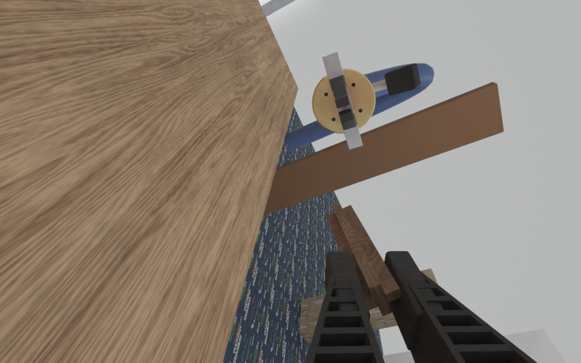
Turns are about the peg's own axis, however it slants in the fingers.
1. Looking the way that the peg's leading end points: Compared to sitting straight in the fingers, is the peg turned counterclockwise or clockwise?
counterclockwise

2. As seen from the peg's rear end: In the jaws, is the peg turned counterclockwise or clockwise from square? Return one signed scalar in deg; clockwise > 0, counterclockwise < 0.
-26

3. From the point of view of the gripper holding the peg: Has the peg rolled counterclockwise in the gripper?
yes
